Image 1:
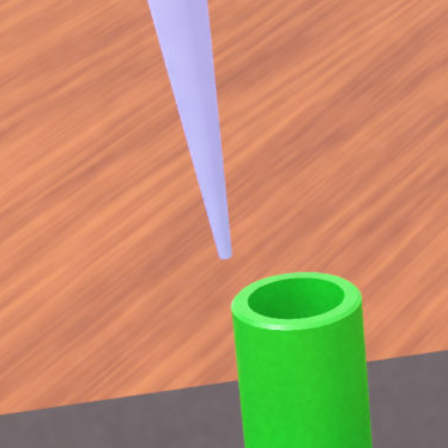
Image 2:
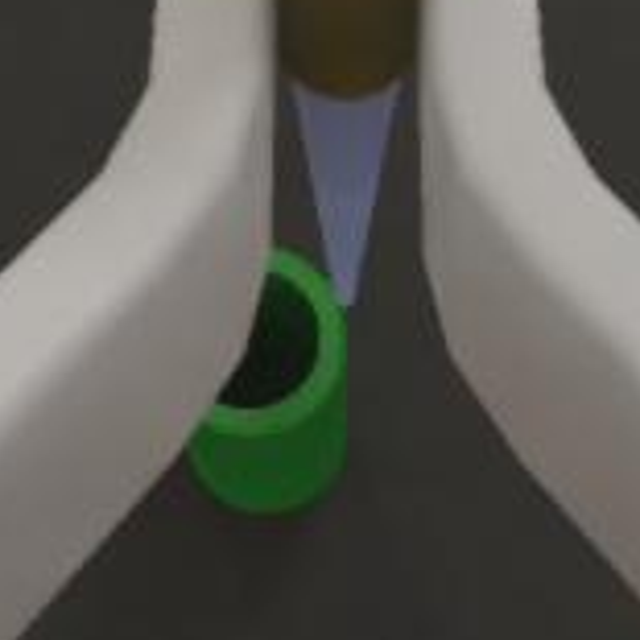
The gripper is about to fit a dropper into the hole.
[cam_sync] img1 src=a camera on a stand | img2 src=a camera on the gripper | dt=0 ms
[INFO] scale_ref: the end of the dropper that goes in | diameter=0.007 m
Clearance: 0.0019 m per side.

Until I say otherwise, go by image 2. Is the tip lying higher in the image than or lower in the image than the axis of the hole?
higher
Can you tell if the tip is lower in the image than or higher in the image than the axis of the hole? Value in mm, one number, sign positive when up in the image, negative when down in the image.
+1.8
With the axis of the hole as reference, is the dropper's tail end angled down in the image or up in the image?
up
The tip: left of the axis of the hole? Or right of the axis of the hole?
right
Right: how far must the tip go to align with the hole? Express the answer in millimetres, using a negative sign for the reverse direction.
-7.1
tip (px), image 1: (225, 255)
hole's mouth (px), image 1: (296, 298)
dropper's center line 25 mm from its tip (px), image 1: (188, 54)
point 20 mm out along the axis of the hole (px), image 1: (281, 127)
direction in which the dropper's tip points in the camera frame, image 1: [0.17, 0.82, 0.55]
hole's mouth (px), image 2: (249, 337)
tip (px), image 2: (344, 297)
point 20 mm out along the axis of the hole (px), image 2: (238, 276)
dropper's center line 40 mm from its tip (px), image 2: (346, 34)
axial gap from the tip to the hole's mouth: 5.4 mm
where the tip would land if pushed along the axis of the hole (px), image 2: (344, 313)
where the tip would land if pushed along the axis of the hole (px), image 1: (230, 299)
